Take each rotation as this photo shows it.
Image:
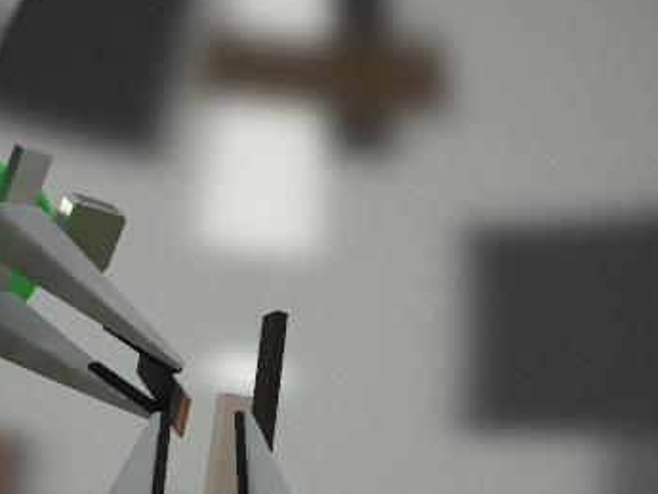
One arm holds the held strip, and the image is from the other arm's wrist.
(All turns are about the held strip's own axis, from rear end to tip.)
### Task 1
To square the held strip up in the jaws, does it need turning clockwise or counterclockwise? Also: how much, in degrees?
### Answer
Clockwise, 12 degrees
